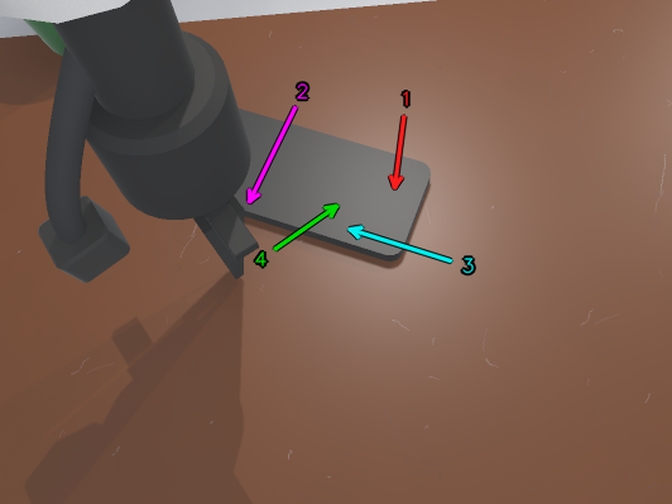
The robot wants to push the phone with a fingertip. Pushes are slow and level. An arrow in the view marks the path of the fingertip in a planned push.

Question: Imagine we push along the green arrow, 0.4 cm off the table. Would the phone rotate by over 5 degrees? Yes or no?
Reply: Yes
